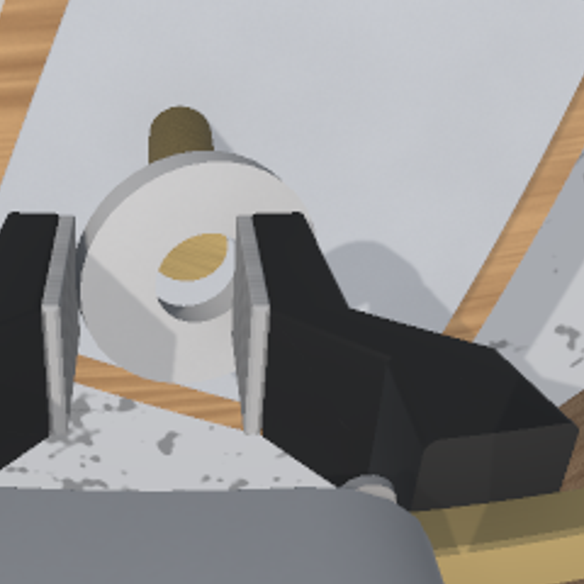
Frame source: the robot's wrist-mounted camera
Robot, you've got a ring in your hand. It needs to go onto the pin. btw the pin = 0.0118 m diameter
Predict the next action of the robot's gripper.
Swing the ring's rear end 17° left and 3° away from the camera, pivoting on its leading end. Move the ring 0.7 mm away from the camera. Then guide it straight on.
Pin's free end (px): [187, 247]
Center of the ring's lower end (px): [192, 263]
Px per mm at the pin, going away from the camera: 5.8
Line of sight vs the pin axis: 30°
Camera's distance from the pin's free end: 13.6 cm
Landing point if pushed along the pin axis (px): [190, 242]
